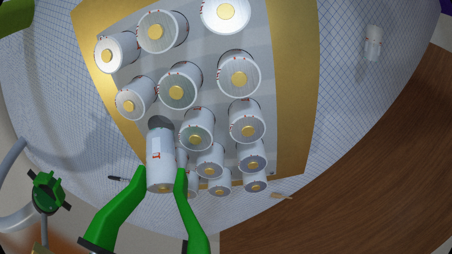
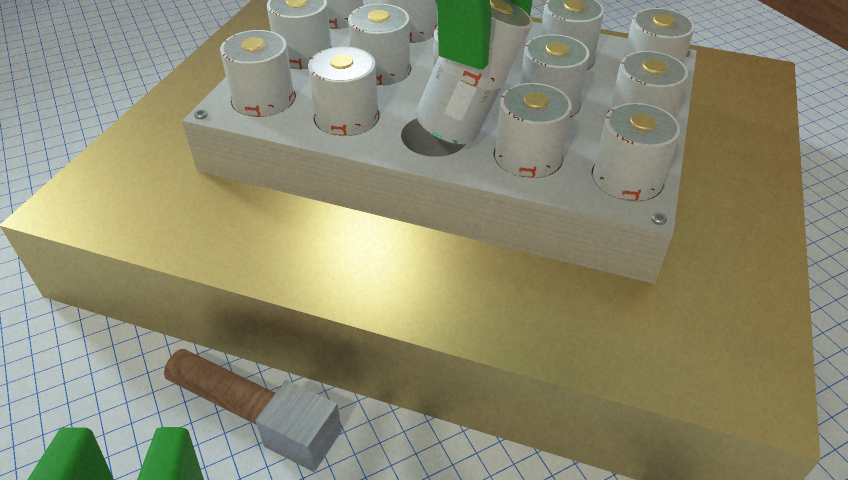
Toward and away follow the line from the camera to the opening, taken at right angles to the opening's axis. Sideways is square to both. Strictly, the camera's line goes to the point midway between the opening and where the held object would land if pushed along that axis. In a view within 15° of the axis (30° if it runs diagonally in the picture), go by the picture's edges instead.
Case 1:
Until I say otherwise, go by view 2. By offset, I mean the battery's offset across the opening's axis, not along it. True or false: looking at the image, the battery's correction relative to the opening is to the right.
False
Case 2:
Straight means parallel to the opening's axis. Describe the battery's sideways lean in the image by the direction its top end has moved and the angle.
Right, 20°
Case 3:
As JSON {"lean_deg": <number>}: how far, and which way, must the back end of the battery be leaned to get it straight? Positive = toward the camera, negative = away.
{"lean_deg": 6}
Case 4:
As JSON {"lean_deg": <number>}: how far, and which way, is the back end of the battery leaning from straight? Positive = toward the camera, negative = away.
{"lean_deg": -6}
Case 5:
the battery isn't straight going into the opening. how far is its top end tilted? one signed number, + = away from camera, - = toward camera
+6°
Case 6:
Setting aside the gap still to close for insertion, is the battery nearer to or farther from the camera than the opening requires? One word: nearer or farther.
nearer
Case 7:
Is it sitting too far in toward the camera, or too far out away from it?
Too far in toward the camera
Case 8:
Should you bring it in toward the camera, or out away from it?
Out away from it
